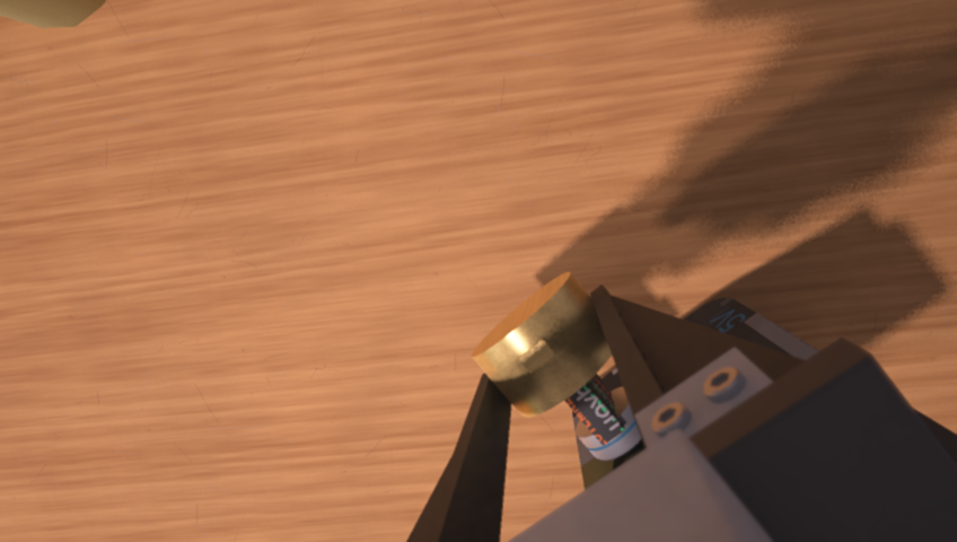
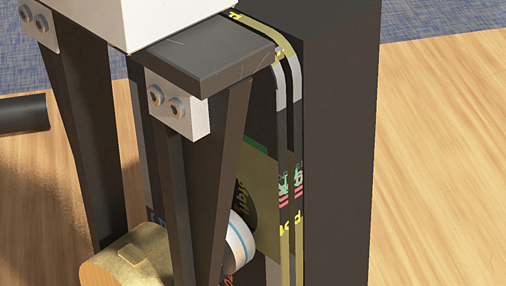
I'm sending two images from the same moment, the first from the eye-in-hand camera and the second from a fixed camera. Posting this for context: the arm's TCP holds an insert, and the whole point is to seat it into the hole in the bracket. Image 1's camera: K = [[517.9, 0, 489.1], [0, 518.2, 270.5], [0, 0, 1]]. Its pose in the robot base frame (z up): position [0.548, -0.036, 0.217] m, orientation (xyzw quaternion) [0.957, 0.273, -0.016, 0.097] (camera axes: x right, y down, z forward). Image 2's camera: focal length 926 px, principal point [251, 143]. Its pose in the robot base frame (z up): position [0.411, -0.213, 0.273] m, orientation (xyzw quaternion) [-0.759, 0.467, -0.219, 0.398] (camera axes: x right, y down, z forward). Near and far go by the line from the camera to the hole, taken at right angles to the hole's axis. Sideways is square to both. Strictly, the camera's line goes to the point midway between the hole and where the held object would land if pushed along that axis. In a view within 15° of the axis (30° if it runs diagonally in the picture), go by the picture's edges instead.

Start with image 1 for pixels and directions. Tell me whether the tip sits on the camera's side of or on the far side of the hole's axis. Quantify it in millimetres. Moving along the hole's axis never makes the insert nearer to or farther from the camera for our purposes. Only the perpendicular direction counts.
Far side, 8.9 mm
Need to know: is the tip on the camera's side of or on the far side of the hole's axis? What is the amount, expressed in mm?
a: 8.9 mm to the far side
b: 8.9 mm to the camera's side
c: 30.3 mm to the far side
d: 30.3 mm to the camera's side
a
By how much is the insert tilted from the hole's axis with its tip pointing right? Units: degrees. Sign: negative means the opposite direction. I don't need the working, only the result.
1
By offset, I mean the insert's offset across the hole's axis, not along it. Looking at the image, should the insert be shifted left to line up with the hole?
No
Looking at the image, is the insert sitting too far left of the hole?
Yes
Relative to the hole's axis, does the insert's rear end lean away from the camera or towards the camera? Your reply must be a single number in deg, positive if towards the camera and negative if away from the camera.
-4
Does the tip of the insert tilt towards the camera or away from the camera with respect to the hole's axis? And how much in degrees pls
Towards, 4 deg
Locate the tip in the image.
[623, 434]
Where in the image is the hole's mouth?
[648, 449]
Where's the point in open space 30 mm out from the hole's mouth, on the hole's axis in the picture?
[585, 373]
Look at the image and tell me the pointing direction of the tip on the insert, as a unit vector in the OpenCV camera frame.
[0.65, 0.76, 0.02]
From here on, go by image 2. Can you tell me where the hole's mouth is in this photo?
[231, 202]
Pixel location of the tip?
[233, 231]
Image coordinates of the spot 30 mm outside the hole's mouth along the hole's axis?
[163, 244]
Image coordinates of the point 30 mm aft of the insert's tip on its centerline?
[167, 280]
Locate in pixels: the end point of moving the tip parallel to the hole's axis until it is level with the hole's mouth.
[241, 226]
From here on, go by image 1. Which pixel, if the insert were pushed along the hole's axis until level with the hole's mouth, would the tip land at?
[630, 443]
